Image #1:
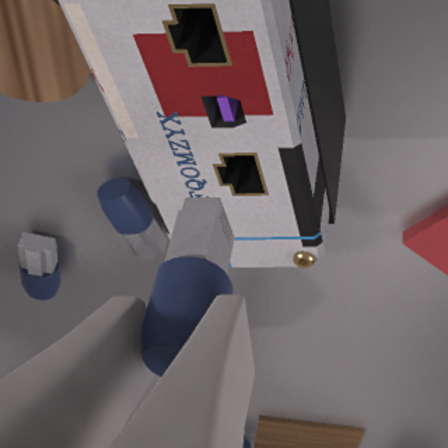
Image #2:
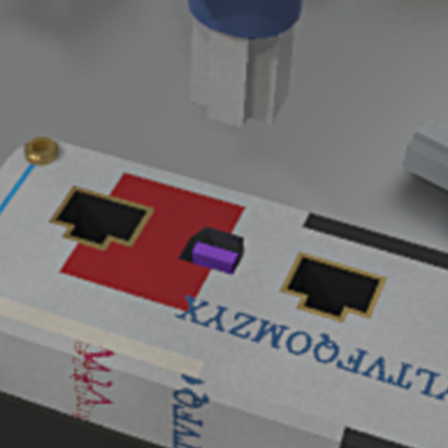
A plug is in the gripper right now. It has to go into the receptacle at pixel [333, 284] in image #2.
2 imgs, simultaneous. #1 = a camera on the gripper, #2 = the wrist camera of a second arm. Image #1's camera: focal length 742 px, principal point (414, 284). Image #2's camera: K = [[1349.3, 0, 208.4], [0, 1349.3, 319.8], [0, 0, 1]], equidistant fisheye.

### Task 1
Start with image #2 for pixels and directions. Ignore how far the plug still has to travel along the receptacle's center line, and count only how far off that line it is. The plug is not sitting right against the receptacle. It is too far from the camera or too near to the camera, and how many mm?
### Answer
Too far from the camera, by 6.0 mm.

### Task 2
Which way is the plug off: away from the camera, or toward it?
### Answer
away

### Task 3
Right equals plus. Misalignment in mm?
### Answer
-15.4 mm

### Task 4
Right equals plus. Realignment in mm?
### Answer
15.4 mm

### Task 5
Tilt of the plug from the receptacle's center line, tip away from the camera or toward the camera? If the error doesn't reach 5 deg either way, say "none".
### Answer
none
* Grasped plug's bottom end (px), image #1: (210, 217)
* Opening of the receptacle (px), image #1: (244, 174)
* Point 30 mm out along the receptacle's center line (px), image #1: (222, 277)
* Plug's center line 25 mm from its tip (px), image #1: (185, 326)
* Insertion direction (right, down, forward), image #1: [0.02, -0.80, 0.60]
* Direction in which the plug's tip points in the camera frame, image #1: [0.01, -0.81, 0.59]
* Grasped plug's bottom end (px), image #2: (239, 99)
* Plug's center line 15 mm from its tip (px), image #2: (244, 9)
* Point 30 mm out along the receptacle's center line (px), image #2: (353, 127)
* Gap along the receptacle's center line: 28.1 mm
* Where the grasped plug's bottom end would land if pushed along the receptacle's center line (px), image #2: (232, 246)
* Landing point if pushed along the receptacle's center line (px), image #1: (234, 119)
